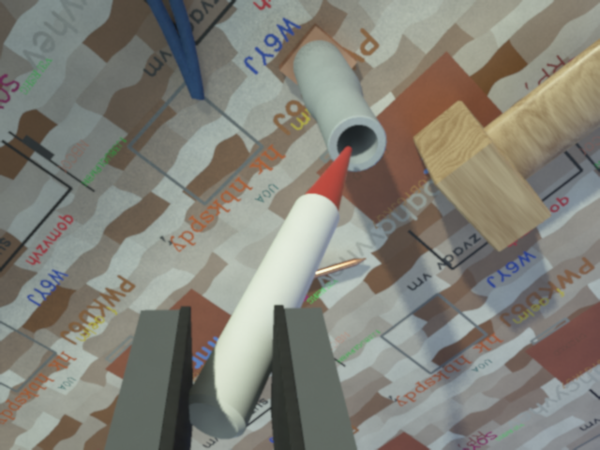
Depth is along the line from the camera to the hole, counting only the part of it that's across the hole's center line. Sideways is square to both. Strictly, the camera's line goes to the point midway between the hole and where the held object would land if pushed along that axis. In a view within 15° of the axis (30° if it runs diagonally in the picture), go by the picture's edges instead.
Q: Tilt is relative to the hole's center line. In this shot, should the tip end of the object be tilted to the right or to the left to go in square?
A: It should be tilted to the left.

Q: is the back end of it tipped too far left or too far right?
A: left

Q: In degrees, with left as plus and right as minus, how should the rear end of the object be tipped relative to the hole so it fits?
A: -26°

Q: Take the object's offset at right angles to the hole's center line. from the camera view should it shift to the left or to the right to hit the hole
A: to the right

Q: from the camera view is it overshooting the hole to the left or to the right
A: to the left

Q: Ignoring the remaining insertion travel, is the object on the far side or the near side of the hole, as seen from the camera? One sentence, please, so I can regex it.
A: It is on the near side.

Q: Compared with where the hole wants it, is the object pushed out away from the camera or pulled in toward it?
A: Pulled in
